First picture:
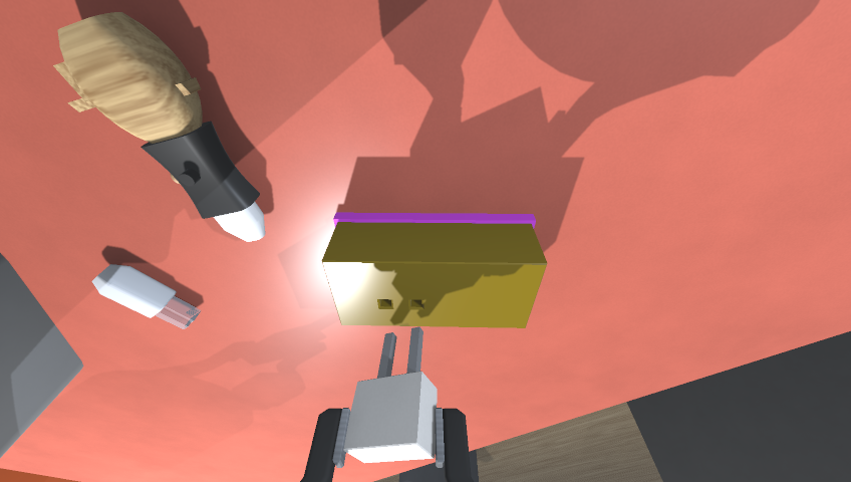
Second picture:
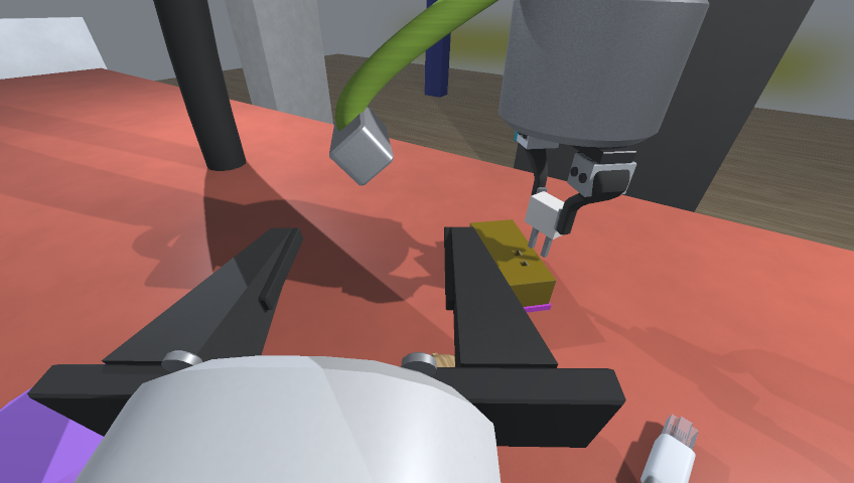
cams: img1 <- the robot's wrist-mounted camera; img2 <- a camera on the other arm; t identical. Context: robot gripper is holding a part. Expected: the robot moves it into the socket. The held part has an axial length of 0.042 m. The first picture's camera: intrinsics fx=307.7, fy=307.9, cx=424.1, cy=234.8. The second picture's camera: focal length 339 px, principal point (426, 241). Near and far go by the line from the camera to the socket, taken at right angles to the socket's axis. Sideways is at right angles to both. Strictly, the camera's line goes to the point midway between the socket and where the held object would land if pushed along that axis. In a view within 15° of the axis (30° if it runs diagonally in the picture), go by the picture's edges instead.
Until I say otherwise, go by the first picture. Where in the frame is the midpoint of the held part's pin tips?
(404, 332)
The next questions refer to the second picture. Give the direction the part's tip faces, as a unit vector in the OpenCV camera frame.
[-0.03, 0.79, 0.62]
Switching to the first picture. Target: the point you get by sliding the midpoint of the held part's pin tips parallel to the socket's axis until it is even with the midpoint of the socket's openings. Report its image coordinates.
(404, 323)
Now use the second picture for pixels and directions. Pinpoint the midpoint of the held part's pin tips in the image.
(537, 251)
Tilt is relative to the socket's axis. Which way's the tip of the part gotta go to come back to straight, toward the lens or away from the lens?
Toward
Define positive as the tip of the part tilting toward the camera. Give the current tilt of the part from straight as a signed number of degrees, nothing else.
-2
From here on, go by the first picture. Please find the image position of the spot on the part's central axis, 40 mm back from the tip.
(389, 447)
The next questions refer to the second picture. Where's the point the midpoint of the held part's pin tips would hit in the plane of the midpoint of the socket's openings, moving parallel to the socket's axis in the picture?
(536, 255)
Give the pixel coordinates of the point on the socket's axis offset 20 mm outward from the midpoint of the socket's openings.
(525, 235)
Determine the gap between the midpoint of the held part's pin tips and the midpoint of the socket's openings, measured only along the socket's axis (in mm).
4.2 mm
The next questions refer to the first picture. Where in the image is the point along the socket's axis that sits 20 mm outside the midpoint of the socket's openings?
(395, 352)
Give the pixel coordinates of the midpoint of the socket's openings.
(400, 304)
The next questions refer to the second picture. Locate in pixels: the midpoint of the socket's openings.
(520, 258)
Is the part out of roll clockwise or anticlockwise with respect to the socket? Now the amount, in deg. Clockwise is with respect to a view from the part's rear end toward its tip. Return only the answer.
anticlockwise, 24 degrees
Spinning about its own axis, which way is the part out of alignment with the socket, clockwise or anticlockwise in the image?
It's out anticlockwise.
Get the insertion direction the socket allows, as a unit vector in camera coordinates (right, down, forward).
[-0.03, 0.81, 0.59]
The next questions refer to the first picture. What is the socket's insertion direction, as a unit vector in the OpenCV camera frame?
[0.03, -0.63, 0.77]
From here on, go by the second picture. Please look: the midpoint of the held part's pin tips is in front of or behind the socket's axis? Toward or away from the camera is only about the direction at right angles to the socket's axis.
behind
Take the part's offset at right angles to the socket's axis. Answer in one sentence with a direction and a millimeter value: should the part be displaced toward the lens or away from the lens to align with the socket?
It should be displaced 7.5 mm toward the lens.
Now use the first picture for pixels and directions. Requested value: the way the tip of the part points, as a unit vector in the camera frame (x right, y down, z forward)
[0.06, -0.63, 0.77]
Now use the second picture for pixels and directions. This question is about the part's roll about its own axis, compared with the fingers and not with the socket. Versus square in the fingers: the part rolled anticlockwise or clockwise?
anticlockwise
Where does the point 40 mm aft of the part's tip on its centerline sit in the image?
(551, 203)
